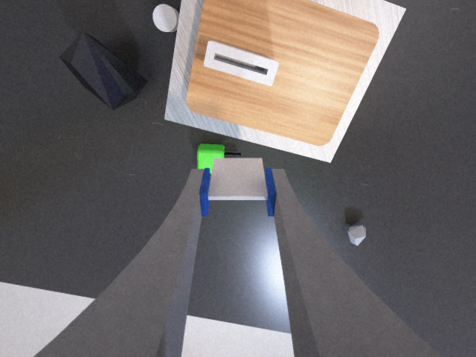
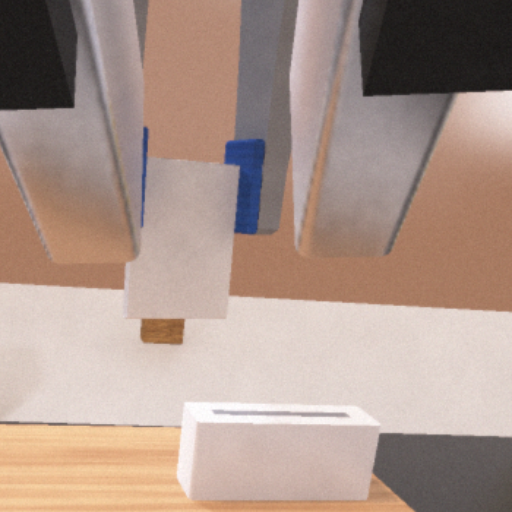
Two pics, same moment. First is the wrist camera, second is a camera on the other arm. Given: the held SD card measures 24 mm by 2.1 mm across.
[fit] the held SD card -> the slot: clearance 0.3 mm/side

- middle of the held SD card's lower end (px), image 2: (175, 318)
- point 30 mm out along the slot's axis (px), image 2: (307, 235)
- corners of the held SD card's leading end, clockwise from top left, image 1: (213, 157), (261, 157), (261, 161), (214, 161)
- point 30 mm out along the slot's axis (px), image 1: (243, 72)

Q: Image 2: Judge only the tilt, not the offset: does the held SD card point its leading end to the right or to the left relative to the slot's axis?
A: right

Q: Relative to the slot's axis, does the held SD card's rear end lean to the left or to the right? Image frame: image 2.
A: left
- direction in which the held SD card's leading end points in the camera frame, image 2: [-0.06, 0.97, 0.25]
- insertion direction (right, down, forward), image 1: [-0.02, -0.49, 0.87]
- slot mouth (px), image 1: (241, 64)
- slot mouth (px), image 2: (281, 413)
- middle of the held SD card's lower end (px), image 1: (237, 159)
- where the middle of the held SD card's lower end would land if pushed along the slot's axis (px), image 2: (173, 349)
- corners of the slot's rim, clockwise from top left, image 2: (210, 409), (345, 412), (351, 417), (214, 414)
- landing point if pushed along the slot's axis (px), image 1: (237, 154)

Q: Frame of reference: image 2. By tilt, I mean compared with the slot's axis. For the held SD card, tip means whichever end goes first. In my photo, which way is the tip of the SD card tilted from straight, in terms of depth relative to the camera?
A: Toward the camera

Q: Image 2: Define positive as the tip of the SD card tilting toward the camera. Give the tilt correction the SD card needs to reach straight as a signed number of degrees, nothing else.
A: -4

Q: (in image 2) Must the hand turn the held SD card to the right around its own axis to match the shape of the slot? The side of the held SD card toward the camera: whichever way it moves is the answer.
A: no
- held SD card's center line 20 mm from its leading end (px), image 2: (182, 221)

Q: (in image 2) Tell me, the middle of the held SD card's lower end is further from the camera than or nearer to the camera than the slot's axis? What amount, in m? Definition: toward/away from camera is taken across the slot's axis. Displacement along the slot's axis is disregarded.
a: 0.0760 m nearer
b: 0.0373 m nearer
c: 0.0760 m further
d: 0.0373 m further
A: d

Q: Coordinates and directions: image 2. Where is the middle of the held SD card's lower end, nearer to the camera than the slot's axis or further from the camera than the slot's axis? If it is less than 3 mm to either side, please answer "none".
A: further

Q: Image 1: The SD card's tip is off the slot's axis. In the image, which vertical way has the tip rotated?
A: Up
